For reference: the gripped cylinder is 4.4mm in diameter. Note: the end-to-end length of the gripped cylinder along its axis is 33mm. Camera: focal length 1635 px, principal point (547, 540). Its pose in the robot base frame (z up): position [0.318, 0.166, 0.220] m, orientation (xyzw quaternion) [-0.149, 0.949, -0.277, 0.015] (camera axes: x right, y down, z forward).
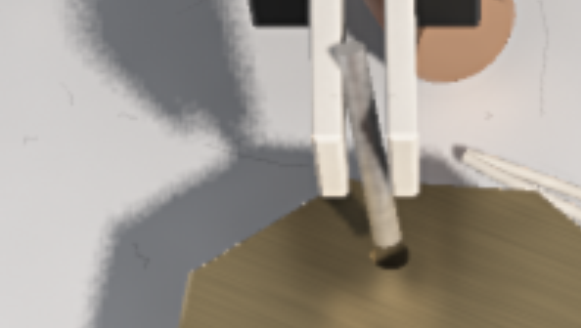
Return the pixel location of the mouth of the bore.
(390, 255)
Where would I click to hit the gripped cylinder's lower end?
(387, 239)
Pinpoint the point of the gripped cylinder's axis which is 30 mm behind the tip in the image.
(353, 67)
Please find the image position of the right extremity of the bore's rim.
(409, 254)
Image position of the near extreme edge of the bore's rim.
(391, 269)
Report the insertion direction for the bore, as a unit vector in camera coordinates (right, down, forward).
[-0.05, 0.53, 0.85]
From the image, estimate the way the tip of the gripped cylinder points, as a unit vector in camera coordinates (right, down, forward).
[0.10, 0.73, 0.68]
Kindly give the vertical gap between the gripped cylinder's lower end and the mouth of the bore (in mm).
3.3 mm
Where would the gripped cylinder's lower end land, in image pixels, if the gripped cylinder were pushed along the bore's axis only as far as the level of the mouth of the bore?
(387, 253)
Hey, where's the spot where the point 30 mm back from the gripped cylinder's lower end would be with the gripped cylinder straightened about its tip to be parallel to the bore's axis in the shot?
(381, 97)
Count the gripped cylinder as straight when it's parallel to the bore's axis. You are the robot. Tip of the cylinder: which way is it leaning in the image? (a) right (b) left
a
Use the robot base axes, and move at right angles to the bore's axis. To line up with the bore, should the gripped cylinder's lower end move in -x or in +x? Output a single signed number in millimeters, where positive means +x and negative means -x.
-0.6
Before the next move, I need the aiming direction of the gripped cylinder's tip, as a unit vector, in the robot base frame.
[-0.22, 0.20, -0.95]
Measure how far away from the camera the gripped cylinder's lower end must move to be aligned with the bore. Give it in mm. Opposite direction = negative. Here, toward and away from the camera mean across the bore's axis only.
-0.5
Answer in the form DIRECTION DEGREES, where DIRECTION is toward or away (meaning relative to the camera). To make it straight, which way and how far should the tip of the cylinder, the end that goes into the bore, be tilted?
away 16
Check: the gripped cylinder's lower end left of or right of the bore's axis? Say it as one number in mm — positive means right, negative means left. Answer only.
-0.5
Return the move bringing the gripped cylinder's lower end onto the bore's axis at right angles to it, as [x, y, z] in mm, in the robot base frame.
[-0.6, 0.3, 0.0]
